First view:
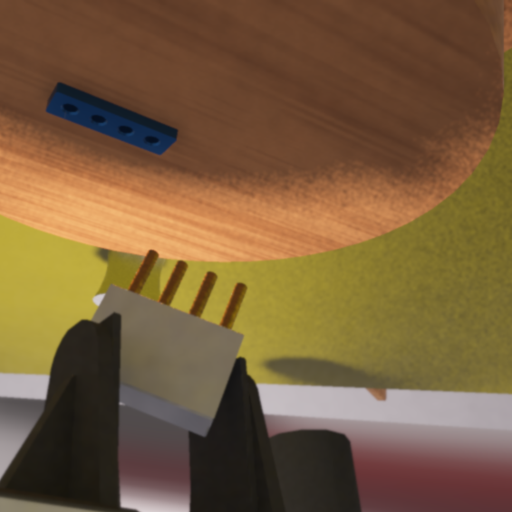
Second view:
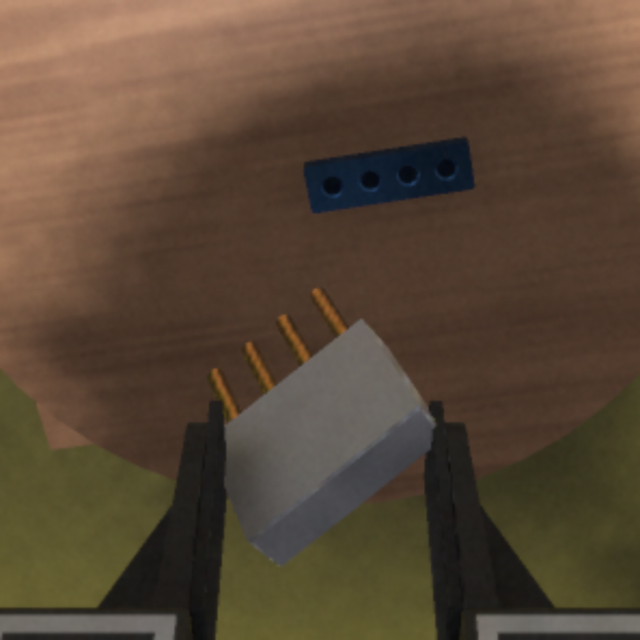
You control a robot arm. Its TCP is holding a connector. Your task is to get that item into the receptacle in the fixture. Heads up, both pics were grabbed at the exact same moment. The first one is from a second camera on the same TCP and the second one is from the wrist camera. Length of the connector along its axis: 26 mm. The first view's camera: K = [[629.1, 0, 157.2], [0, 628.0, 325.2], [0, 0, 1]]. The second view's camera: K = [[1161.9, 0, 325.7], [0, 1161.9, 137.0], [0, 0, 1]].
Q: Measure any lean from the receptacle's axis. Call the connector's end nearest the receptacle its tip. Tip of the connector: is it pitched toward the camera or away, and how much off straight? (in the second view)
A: Toward, 7°
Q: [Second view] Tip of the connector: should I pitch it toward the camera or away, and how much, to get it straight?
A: Away, 7°
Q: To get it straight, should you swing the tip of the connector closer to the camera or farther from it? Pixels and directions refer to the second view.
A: farther
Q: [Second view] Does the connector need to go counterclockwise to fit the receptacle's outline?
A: No
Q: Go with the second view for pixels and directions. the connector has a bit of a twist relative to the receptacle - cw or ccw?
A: ccw
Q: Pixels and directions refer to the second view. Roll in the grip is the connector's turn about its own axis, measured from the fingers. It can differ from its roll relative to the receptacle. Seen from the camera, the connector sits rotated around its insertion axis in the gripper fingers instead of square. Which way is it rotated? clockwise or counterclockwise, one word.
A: counterclockwise
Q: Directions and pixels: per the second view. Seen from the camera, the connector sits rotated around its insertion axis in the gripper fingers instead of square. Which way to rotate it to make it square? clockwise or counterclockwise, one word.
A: clockwise
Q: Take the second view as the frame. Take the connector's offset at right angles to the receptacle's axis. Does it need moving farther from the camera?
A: No.
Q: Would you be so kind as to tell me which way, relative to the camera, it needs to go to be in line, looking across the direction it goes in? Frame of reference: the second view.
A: Toward the camera
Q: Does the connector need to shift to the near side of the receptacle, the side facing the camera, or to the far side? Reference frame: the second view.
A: near
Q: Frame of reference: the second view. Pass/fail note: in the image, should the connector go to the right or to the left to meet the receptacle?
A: To the right
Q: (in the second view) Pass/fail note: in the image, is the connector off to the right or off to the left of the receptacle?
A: Off to the left
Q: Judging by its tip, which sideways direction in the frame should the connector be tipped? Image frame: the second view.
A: Right
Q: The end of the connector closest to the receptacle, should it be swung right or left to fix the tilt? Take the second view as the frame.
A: It should be swung right.
